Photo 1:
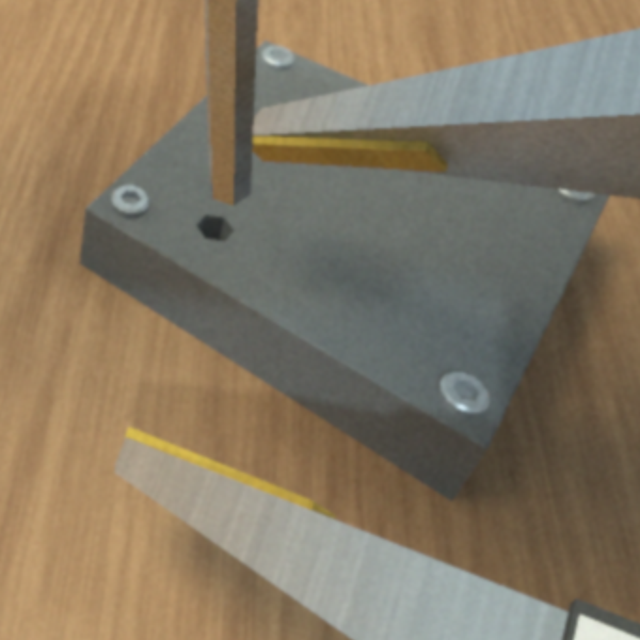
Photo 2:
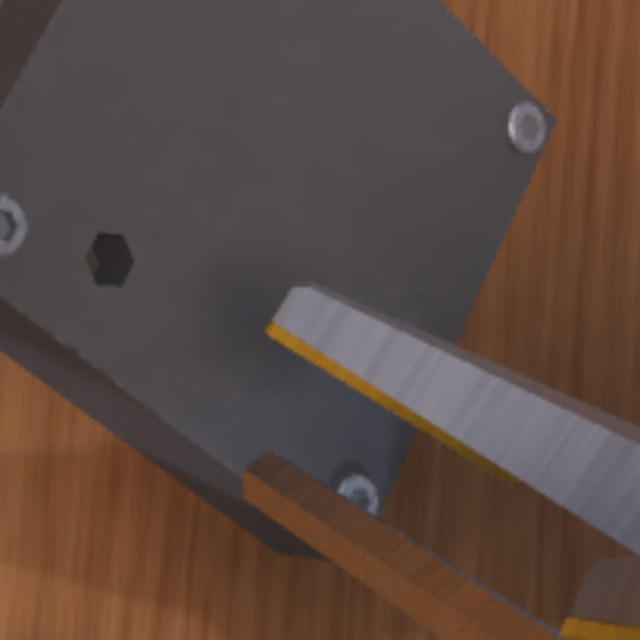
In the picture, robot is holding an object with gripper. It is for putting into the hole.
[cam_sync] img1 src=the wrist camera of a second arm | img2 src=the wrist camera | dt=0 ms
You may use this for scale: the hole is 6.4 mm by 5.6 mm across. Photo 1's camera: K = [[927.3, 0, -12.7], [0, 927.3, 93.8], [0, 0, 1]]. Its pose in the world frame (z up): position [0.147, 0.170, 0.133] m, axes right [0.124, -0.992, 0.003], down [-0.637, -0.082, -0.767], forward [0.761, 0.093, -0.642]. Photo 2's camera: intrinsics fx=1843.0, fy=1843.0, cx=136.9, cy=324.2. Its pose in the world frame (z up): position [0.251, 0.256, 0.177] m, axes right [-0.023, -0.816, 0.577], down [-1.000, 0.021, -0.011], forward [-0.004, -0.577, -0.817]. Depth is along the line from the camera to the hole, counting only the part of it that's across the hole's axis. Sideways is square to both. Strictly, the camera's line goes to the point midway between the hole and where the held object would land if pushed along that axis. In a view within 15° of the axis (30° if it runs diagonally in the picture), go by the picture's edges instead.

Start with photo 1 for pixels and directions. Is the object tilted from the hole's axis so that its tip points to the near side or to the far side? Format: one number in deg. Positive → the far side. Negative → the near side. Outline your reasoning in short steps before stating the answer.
If it were straight, the object would be seen about 46° from end-on
It's seen about 30° from end-on
Its back end leans 46 - 30 = 16° to the near side, so its tip points to the far side
Answer: 16
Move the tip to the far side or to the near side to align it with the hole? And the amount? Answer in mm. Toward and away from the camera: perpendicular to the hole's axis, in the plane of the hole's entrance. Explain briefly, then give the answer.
Photo 1: tip at [229, 188], hole at [215, 227]
Photo 2: tip at [265, 478], hole at [110, 259]
Let g be the gap along the axis, d the offset away from photo 1's camera, and s the offset to the right in photo 1
s ≈ 0.7 mm
In photo 1 it looks 5.5 mm out along the axis: 0.69 g + 0.72 d = 5.5
In photo 2 it looks 21.0 mm across the axis (down is positive): -0.96 d + 0.28 s = 21.0
Solving: g = 30.6 mm, d = -21.7 mm
Answer: 21.7 mm to the far side
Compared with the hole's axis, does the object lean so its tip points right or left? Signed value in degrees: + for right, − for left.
7
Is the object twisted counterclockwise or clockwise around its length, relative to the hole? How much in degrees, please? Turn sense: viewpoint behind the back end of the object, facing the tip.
20° clockwise
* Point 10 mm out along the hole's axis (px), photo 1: [225, 186]
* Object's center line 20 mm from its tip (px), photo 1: [230, 100]
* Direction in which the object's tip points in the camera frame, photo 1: [0.20, 0.59, 0.79]
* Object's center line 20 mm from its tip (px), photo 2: [380, 555]
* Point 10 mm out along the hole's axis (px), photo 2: [165, 255]
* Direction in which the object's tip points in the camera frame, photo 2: [-0.41, -0.24, 0.88]
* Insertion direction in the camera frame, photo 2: [-0.58, 0.01, 0.82]
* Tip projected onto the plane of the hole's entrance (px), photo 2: [81, 461]
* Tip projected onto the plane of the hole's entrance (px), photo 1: [195, 329]
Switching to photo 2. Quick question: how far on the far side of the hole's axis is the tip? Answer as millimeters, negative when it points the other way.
-3.4
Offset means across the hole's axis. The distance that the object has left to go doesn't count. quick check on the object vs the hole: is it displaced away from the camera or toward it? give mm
toward the camera, 3.4 mm
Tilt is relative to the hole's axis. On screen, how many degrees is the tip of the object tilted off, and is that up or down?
15°, up
